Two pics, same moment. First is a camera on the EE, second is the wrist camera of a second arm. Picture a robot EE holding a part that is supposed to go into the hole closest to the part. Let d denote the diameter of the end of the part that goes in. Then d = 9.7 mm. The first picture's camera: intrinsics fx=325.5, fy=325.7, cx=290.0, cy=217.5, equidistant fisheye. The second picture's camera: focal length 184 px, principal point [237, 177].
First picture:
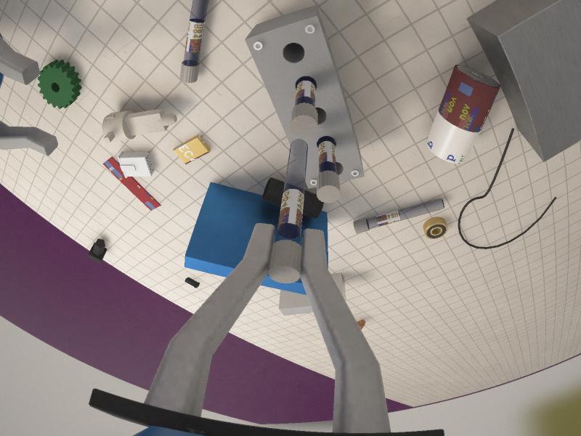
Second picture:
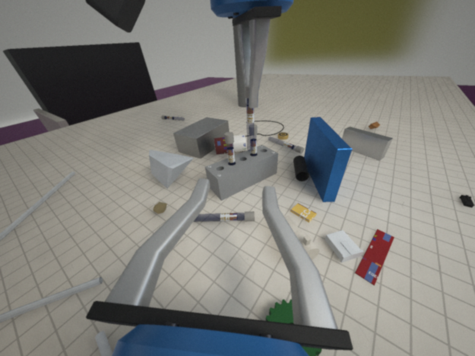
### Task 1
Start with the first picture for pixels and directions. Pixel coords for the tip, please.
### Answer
[299, 145]
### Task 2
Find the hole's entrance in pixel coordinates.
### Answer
[316, 116]
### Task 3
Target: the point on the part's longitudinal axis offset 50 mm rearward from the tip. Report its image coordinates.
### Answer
[291, 210]
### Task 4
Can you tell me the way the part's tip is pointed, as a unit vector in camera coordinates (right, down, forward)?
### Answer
[0.09, -0.73, 0.68]
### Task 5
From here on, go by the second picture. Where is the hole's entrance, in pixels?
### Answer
[243, 158]
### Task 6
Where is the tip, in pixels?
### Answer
[250, 149]
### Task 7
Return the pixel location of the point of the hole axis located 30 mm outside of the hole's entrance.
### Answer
[242, 140]
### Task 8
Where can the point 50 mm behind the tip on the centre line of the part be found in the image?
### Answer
[250, 114]
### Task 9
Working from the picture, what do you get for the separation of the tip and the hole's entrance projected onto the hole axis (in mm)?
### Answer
17.9 mm
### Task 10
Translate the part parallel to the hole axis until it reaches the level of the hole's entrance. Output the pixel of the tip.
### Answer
[250, 160]
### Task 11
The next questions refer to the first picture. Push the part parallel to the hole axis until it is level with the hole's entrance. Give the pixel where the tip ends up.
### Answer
[300, 129]
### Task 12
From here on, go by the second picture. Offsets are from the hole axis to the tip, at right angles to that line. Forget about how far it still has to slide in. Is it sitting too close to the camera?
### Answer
Yes
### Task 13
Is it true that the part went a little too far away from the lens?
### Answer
No
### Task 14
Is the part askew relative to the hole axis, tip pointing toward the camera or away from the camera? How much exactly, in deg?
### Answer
Away, 1°
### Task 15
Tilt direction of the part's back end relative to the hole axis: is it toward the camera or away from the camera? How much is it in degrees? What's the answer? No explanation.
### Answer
Toward, 1°
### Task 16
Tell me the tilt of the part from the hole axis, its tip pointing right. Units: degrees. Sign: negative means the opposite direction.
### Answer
-1
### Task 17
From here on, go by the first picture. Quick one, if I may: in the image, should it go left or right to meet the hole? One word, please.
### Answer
right
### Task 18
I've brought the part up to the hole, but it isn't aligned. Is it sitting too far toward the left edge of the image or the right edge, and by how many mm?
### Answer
The left edge, 9.3 mm
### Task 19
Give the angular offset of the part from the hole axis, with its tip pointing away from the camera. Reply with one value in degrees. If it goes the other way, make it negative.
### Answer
-1
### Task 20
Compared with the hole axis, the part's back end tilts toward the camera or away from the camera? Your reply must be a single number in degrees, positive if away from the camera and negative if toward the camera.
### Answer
+1
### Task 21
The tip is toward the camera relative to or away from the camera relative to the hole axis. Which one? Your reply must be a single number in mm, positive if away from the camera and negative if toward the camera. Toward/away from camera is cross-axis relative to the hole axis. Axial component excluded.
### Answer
+9.2
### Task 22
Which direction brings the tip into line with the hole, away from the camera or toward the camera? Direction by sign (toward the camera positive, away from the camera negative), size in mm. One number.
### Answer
+9.2
